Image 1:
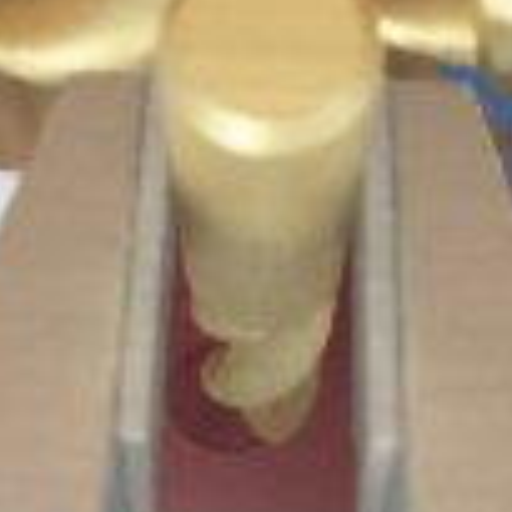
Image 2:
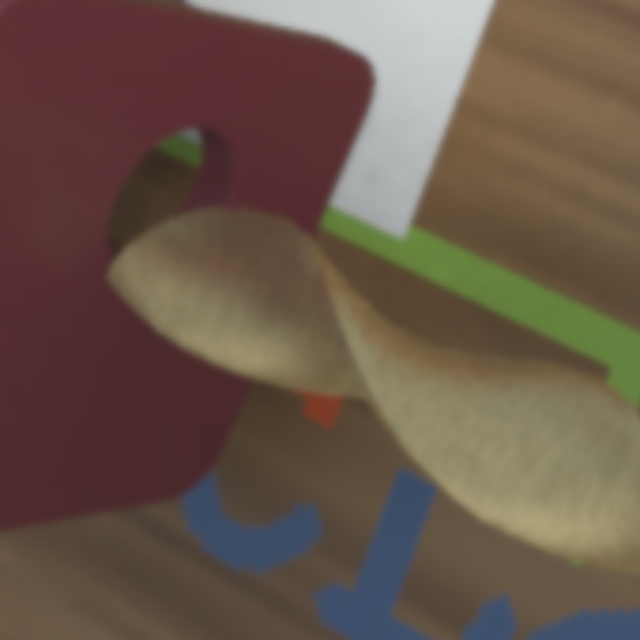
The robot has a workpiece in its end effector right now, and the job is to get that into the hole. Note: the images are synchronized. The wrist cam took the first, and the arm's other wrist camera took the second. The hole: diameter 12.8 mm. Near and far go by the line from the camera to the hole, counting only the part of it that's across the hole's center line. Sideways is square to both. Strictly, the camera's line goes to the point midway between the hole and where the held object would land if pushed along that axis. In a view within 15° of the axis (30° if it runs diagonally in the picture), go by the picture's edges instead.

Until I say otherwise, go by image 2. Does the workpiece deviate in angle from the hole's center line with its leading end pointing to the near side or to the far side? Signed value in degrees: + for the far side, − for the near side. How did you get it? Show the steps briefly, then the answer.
If it were straight, the workpiece would be seen about 52° from end-on
It's seen about 50° from end-on
Its tail end leans 52 - 50 = 2° to the near side, so its leading end points to the far side
Answer: 2
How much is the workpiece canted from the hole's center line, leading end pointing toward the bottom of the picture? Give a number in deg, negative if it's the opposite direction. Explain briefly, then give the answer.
Leading end at (171, 247)
30 mm back along its center line: (448, 397)
If it were straight, that would be at (445, 412)
The difference has a component of 14.0 px toward the top of the picture
At about 13.98 px/mm, that's 14.0 / 13.98 = 1.0 mm
Its tail end leans asin(1.0 / 30) = 2° that way, so its leading end points toward the bottom of the picture
Answer: 2
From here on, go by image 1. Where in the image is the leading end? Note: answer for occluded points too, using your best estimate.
(259, 392)
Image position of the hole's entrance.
(228, 392)
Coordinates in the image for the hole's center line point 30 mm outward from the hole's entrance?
(236, 332)
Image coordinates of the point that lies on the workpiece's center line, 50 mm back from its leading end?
(262, 285)
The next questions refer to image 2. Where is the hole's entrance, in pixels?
(177, 202)
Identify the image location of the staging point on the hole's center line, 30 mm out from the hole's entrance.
(450, 361)
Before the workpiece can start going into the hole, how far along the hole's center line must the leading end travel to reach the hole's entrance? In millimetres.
1.4 mm
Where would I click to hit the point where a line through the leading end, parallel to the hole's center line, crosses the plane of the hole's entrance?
(159, 240)
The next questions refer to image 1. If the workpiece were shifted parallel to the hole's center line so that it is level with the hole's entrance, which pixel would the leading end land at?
(258, 395)
